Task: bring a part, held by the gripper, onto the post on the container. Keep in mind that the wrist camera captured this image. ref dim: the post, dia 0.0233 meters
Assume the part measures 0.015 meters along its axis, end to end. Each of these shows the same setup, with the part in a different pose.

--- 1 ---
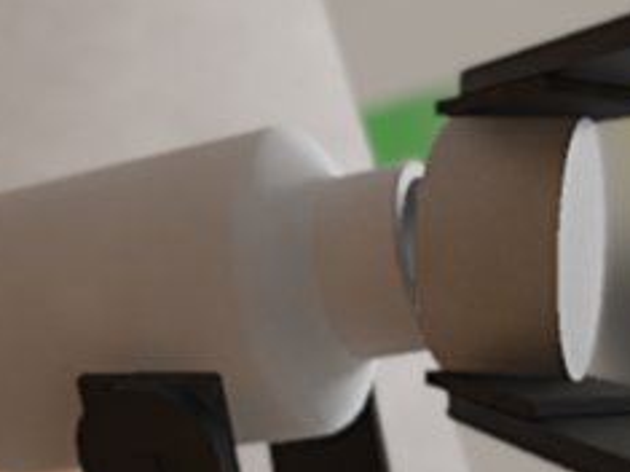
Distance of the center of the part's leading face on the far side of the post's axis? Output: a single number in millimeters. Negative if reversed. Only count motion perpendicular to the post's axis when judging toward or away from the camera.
-5.6
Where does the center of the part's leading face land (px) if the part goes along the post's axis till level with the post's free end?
(416, 250)

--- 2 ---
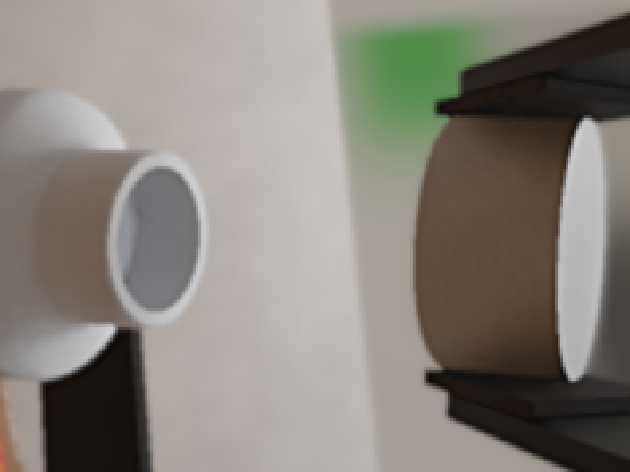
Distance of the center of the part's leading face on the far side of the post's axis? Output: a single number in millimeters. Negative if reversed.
-3.5
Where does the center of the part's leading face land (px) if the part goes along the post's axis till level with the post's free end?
(146, 229)

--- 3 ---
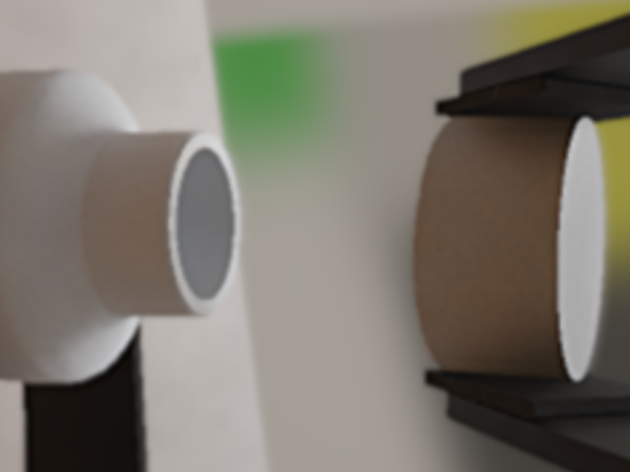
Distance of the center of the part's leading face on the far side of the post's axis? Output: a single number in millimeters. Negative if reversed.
-4.3
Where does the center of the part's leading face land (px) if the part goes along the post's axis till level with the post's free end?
(193, 244)

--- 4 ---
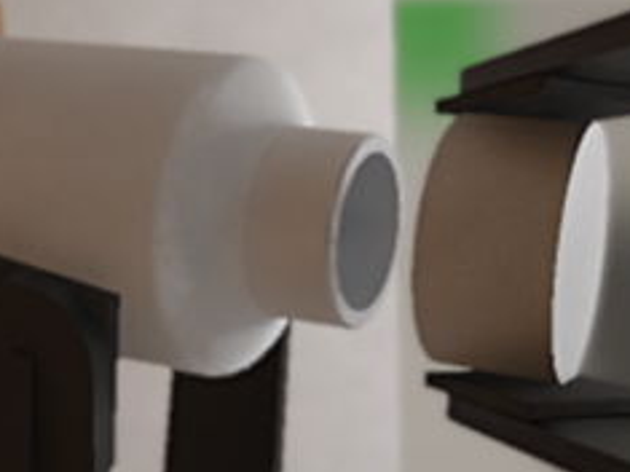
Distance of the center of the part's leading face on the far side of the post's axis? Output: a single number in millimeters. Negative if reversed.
+0.5
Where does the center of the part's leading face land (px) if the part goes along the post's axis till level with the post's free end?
(372, 227)
